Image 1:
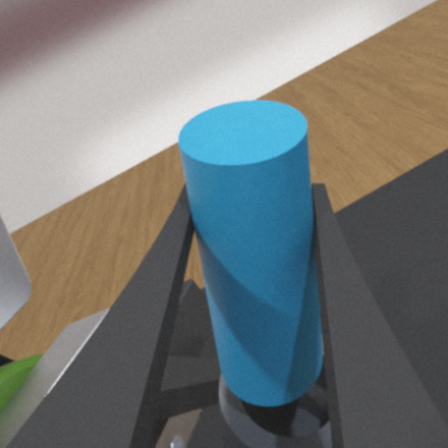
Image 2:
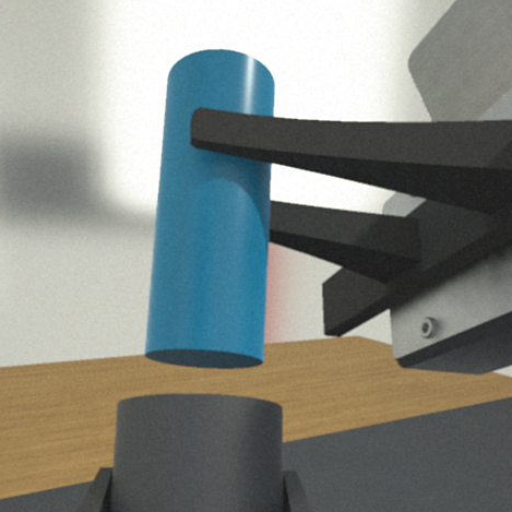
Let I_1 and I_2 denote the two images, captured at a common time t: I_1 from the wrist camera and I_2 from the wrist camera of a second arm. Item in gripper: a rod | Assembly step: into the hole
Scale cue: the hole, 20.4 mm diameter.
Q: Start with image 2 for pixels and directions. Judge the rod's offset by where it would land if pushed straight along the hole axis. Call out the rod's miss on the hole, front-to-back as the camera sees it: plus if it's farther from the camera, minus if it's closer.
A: -3.7 mm
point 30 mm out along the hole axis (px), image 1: [292, 270]
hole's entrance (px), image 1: [289, 385]
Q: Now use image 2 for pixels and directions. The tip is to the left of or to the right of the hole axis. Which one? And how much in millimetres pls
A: 0.5 mm right
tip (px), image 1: [271, 355]
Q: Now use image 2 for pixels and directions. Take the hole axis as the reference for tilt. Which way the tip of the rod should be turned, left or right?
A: It should be turned to the right.
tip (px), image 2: [204, 359]
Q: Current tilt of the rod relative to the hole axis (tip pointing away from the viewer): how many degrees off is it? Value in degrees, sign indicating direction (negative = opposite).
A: 5
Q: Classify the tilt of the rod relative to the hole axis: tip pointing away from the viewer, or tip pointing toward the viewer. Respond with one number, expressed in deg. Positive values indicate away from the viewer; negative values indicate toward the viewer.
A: 5
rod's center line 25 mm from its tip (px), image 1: [258, 257]
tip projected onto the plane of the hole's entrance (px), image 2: [203, 404]
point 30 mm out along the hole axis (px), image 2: [204, 248]
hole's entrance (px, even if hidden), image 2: [200, 407]
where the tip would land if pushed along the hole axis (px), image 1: [271, 382]
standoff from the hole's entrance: 7.7 mm
